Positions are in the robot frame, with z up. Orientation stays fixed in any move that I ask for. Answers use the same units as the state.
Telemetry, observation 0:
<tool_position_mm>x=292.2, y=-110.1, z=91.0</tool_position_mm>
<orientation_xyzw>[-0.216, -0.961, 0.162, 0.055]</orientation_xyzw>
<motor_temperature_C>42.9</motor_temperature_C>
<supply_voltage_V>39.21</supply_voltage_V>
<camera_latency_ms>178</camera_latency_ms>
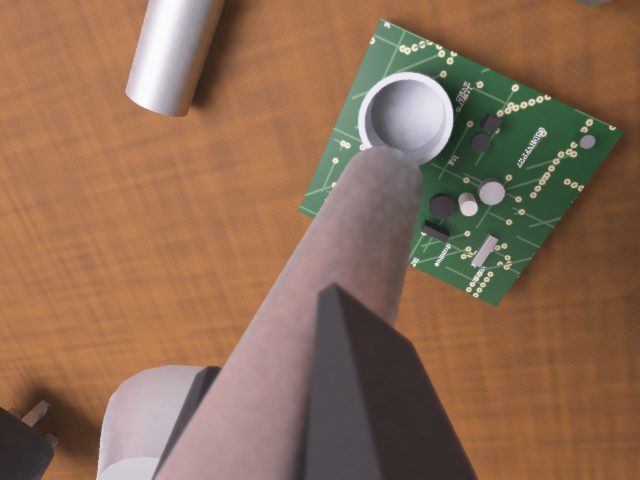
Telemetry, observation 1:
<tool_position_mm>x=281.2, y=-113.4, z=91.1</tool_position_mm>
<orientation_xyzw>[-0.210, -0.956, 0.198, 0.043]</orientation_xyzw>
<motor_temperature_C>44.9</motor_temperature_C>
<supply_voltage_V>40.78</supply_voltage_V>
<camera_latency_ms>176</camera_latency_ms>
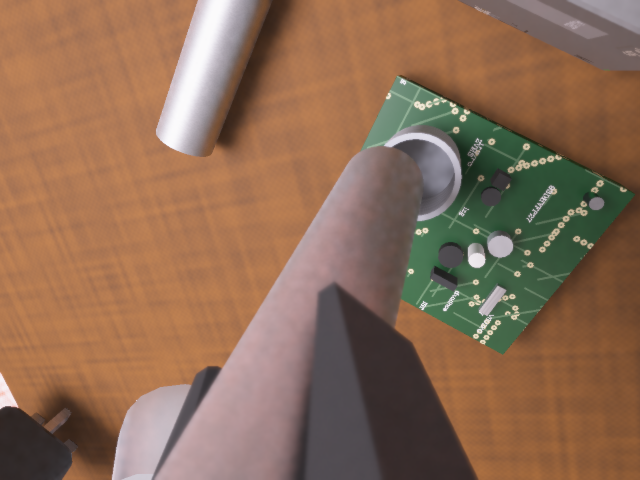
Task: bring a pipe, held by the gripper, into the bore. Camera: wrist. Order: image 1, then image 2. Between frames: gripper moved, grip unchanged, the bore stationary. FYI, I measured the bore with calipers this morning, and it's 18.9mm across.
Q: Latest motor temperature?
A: 44.9 C

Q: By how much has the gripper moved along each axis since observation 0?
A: x=-11.0, y=-3.3, z=0.1

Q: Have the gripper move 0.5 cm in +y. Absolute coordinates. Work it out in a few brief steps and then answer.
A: Now at x=281.2, y=-113.4, z=91.1
Move by x=0.0, y=5.0, z=0.0
x: 281.2 + 0.0 = 281.2
y: -113.4 + 5.0 = -108.4
z: 91.1 + 0.0 = 91.1
Answer: x=281.2, y=-108.4, z=91.1
